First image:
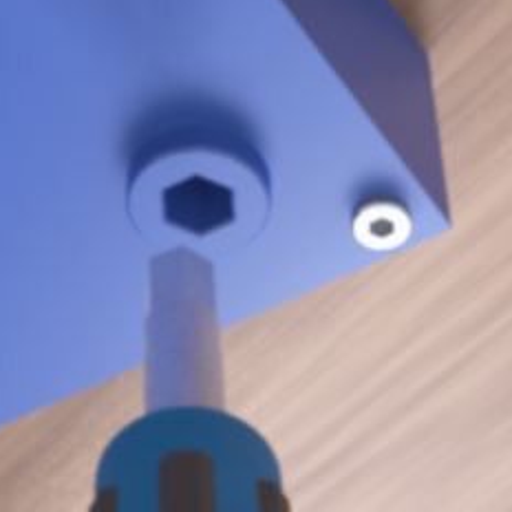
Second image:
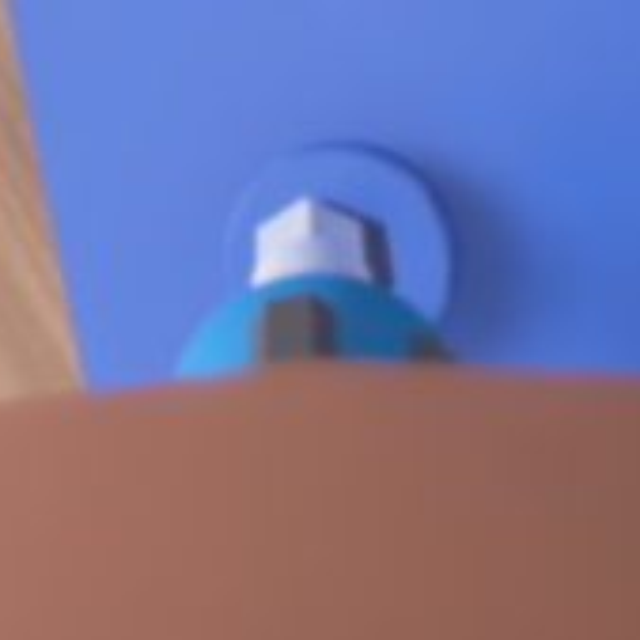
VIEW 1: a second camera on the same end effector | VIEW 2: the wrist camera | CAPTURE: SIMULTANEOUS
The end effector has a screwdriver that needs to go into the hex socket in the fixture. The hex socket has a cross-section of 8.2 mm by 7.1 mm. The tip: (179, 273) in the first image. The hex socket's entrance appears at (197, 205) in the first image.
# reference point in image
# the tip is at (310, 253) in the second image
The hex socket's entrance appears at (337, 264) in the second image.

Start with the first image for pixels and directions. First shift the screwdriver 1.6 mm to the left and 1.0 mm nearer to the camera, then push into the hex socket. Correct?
No. That move goes the wrong way. Tilt the screwdriver's back end 3° to the left and 12° further from the camera, pivoting on its tip. Turn it 8° anticlockwise, as seen from its back end. Move the screwdriver 1.6 mm to the right and 1.0 mm nearer to the camera. Then guide it straight in.
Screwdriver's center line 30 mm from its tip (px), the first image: (187, 458)
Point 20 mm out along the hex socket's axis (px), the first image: (193, 346)
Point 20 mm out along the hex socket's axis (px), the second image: (284, 308)
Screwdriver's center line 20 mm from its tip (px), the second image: (314, 344)
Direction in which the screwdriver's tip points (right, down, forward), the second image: [-0.05, -0.44, 0.90]
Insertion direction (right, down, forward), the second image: [0.13, -0.32, 0.94]
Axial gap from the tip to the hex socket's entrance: 9.2 mm
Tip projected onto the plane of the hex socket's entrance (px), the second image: (334, 236)
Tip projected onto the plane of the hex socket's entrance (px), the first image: (182, 212)

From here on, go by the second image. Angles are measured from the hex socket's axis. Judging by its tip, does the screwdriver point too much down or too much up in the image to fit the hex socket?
up

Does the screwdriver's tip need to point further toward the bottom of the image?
Yes
